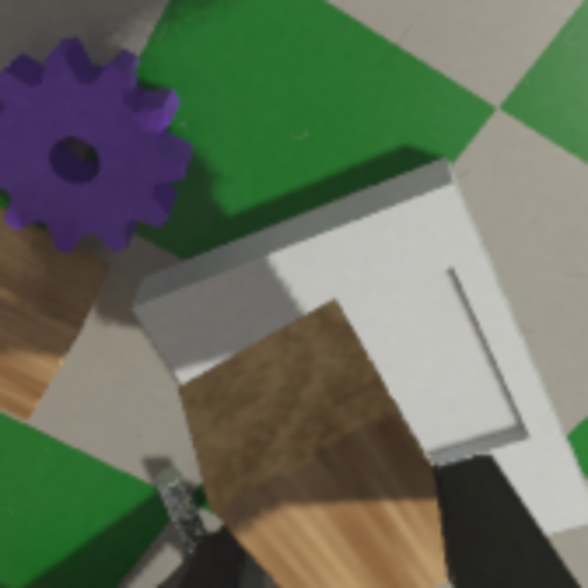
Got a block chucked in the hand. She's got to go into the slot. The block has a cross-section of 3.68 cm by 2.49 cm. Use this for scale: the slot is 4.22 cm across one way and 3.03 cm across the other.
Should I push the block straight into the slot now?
Not yet. Swing the block's rear end 19° to the left and 6° nearer to the camera, pivoting on its leading end. Move the block 18.0 mm to the right and 18.8 mm further from the camera. Then guide it straight in.
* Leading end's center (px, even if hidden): (308, 416)
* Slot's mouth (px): (416, 382)
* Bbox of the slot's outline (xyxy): [294, 266, 531, 481]
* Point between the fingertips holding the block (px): (346, 505)
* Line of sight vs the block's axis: 48°
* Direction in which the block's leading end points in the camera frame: [-0.26, -0.52, 0.81]
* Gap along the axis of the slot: 30.9 mm
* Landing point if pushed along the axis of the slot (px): (314, 301)
